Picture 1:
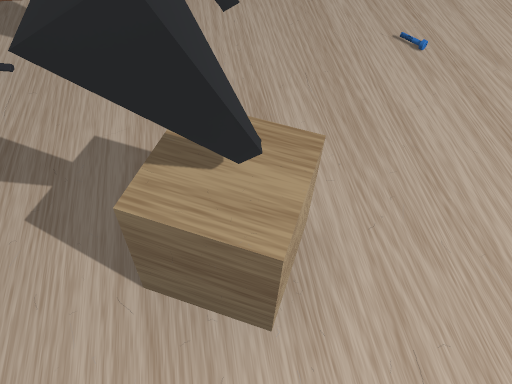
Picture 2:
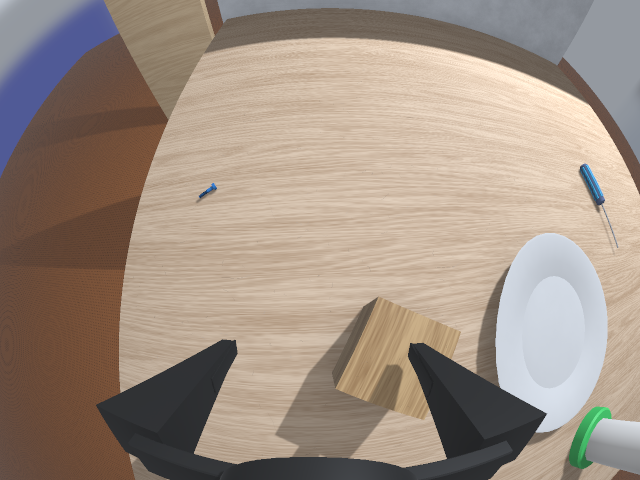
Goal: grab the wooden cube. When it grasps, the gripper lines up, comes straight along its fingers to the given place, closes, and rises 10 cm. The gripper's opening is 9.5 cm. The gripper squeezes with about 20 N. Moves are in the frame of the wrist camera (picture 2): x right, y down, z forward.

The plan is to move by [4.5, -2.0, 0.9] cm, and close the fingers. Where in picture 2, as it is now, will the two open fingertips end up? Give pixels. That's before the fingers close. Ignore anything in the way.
[319, 310] and [472, 304]

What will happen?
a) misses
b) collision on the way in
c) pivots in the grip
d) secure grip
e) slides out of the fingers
a

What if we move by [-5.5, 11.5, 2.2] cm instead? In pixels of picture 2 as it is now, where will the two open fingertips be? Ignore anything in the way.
[201, 444] and [312, 461]

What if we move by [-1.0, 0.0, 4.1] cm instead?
[241, 323] and [376, 327]

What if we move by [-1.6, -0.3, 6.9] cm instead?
[243, 308] and [361, 312]

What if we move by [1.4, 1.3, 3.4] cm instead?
[272, 345] and [409, 345]

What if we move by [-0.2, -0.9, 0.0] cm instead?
[232, 331] and [407, 334]

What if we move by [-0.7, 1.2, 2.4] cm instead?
[240, 348] and [385, 352]

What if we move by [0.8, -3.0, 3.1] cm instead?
[261, 284] and [408, 286]

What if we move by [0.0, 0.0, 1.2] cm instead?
[242, 339] and [402, 341]
